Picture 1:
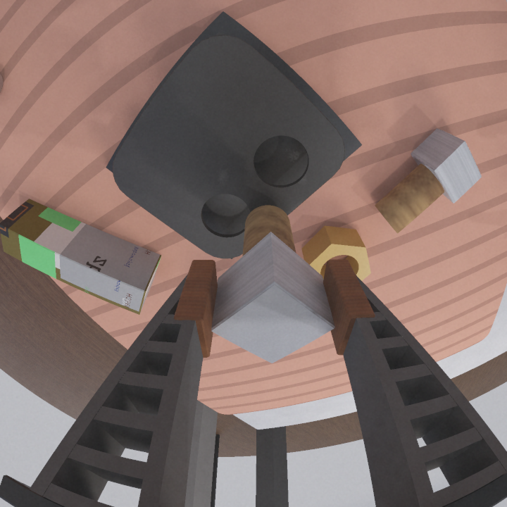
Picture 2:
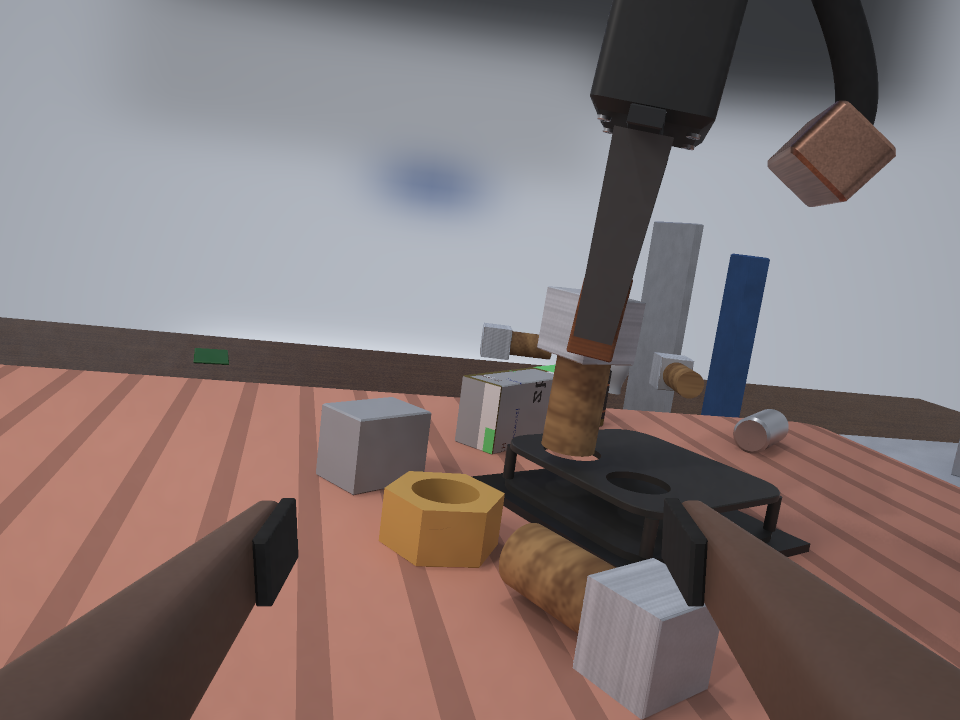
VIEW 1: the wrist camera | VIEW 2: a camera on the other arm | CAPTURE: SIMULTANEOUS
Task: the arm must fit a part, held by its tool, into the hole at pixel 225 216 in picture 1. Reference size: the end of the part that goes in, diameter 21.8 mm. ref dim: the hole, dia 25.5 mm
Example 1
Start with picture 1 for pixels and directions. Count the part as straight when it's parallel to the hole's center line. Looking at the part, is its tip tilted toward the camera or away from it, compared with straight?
away

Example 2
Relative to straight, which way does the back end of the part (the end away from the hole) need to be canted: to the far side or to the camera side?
Far side

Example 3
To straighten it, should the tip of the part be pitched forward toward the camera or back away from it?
The tip should be pitched forward toward the camera.

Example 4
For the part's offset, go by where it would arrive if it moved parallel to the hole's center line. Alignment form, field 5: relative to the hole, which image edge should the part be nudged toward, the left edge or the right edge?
Left edge

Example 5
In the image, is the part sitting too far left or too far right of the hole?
Right

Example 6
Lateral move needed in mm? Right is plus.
-21 mm
